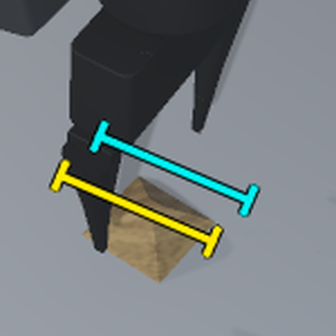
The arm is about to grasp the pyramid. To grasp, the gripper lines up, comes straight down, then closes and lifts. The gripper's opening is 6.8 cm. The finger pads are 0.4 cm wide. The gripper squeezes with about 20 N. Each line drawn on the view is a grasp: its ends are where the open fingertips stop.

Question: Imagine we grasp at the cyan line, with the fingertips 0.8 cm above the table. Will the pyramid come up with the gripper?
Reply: No
